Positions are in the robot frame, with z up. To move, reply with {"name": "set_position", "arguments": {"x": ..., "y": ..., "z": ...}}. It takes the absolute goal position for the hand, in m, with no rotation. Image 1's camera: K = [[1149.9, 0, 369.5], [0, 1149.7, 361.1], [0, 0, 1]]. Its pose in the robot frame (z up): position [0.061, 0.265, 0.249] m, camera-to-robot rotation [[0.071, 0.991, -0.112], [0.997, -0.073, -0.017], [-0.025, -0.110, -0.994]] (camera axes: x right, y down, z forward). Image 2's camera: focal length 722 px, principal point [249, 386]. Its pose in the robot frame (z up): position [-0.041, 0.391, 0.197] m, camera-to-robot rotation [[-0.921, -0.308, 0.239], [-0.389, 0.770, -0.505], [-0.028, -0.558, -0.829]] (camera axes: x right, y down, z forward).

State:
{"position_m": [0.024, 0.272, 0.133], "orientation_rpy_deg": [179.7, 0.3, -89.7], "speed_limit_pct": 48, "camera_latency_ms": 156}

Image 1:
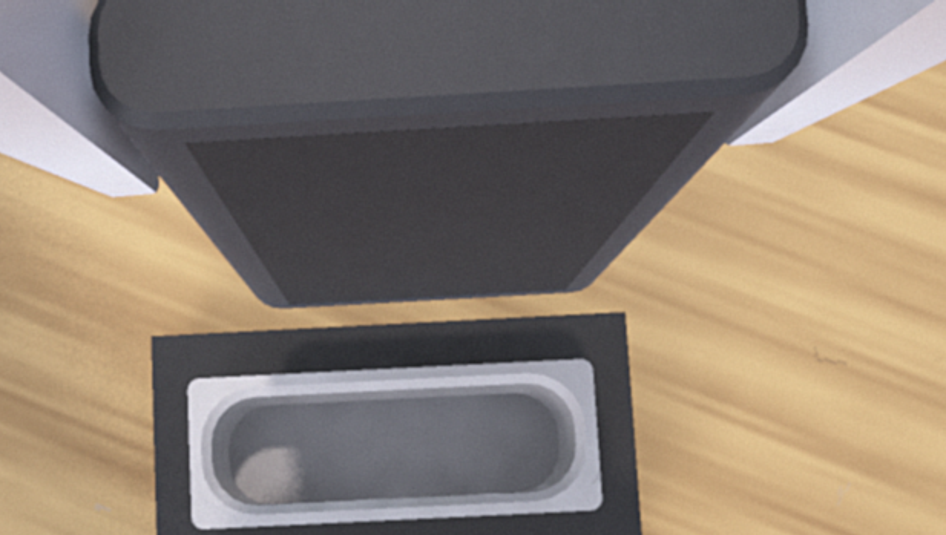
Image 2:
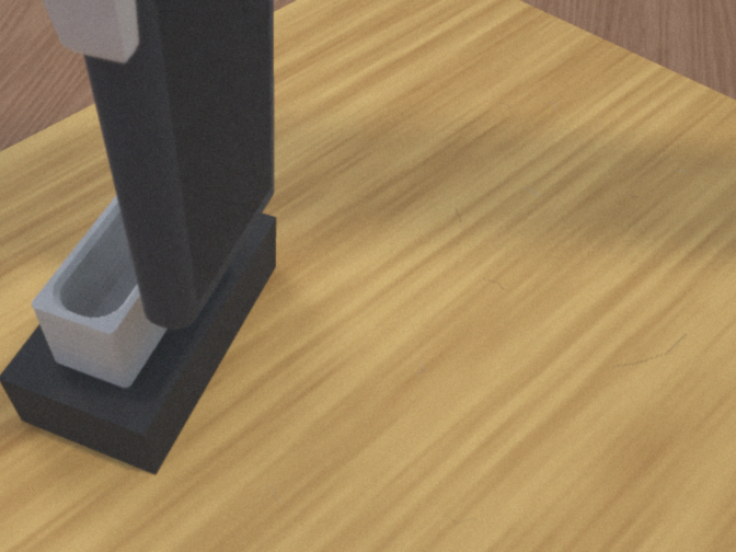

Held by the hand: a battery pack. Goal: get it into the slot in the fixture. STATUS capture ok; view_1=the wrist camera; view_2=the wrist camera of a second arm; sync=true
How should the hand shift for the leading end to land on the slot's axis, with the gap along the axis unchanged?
{"name": "set_position", "arguments": {"x": 0.053, "y": 0.265, "z": 0.133}}
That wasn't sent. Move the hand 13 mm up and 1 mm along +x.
{"name": "set_position", "arguments": {"x": 0.025, "y": 0.272, "z": 0.146}}
